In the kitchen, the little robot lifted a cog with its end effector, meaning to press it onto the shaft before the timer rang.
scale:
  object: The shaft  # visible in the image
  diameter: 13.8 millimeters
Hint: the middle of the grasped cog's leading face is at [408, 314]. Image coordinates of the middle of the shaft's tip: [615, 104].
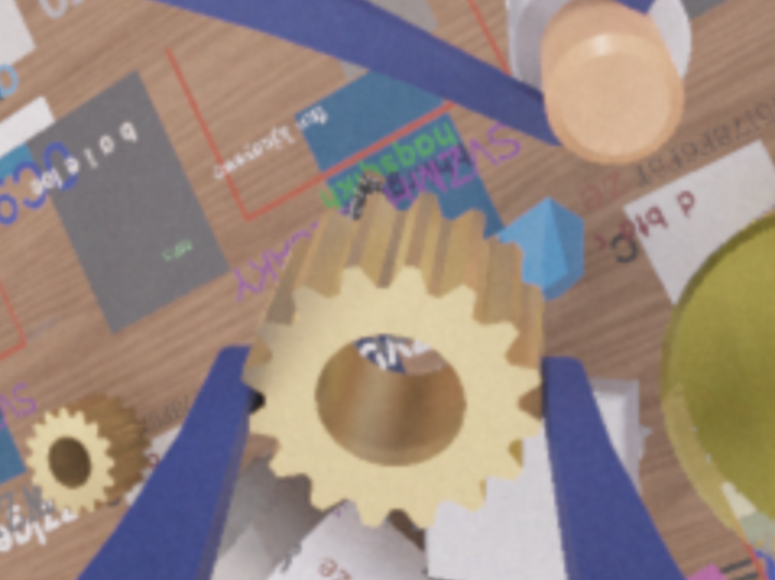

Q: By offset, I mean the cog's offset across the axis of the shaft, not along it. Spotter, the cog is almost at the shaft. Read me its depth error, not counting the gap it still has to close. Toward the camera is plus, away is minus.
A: -22 mm
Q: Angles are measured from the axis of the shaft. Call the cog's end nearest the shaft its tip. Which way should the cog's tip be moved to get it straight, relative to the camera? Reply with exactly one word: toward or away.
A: away
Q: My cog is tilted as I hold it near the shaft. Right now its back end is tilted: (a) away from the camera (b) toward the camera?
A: a
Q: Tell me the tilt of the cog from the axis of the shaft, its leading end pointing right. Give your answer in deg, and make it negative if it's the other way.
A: 3
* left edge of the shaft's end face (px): [561, 106]
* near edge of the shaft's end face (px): [615, 52]
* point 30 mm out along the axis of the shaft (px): [647, 217]
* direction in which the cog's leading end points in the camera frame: [0.12, -0.34, 0.93]
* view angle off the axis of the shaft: 18°
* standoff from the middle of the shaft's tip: 1 mm
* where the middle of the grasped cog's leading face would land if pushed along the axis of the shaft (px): [409, 309]
